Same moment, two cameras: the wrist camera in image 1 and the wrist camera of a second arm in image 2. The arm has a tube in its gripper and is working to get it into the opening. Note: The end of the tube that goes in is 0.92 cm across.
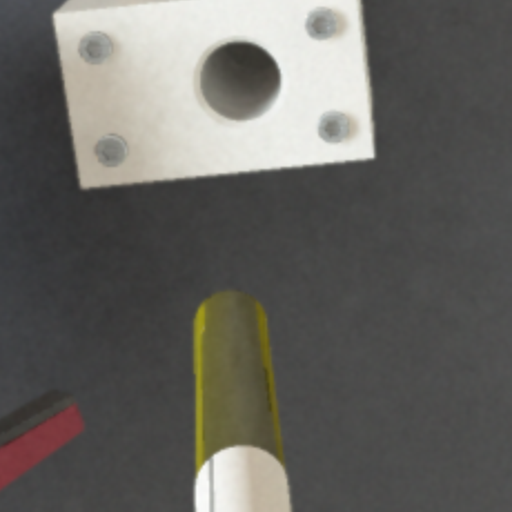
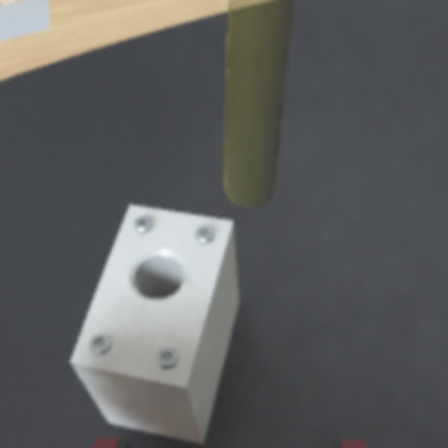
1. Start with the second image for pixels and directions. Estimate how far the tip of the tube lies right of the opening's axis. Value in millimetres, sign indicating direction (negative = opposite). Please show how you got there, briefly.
Tip at [248, 190], opening at [158, 274]
Gap along the axis ≈ 37.9 mm
Pushed straight in, it lands at [253, 297]
Its miss has a component of 90.2 px right
Scale that way ≈ 4.37 px/mm
Offset = 90.2 / 4.37 = 20.6 mm
Answer: 20.6

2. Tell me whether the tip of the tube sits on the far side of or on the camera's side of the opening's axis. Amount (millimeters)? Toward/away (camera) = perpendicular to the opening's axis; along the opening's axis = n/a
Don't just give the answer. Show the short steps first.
The second image: tip at [248, 190], opening at [158, 274]
The first image: tip at [230, 320], opening at [240, 82]
Let g be the gap along the axis, d the offset away from the second image's camera, and s the offset to the right in the second image
s ≈ 20.6 mm
In the second image it looks 10.5 mm out along the axis: 0.55 g + 0.83 d - 0.1 s = 10.5
In the first image it looks 29.2 mm out along the axis: 0.23 g - 0.72 d + 0.66 s = 29.2
Solving: g = 37.5 mm, d = -9.7 mm
Answer: camera's side, 9.7 mm

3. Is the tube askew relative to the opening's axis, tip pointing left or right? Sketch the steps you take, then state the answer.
Tip at [248, 190]
30 mm back along its center line: [258, 49]
If it were straight, that would be at [244, 59]
The difference has a component of 16.9 px right
At about 6.81 px/mm, that's 16.9 / 6.81 = 2.5 mm
Its rear end leans asin(2.5 / 30) = 5° that way, so its tip points left
Answer: left

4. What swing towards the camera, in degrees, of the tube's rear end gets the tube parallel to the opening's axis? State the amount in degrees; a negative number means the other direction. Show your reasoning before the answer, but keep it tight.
Tip at [248, 190]
30 mm back along its center line: [258, 49]
If it were straight, that would be at [244, 59]
The difference has a component of 9.5 px away from the camera
At about 4.33 px/mm, that's 9.5 / 4.33 = 2.2 mm
Its rear end leans asin(2.2 / 30) = 4° that way, so its tip points towards the camera
Answer: 4
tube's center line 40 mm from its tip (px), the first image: [241, 474]
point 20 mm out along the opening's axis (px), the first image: [229, 114]
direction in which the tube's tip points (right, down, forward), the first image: [-0.10, -0.30, 0.95]
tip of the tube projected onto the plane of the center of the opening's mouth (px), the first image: [250, 230]

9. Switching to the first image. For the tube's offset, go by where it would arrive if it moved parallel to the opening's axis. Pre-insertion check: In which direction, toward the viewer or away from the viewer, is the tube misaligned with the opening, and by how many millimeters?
Away from the viewer, 21.7 mm

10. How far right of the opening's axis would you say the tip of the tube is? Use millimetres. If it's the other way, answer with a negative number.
7.0

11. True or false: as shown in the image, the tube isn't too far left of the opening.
True
